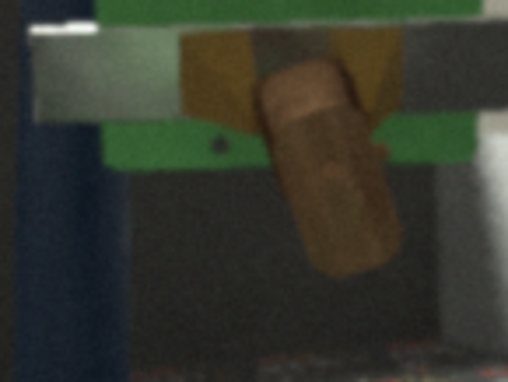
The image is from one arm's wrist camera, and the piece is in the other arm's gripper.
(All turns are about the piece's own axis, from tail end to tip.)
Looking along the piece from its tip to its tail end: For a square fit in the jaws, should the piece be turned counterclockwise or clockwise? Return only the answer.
clockwise
